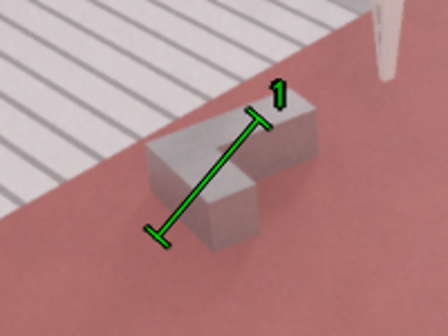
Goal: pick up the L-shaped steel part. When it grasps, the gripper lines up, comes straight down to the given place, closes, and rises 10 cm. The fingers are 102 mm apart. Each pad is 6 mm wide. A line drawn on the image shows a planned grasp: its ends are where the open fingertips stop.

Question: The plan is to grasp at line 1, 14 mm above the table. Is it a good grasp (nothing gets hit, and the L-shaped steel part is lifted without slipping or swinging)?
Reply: No
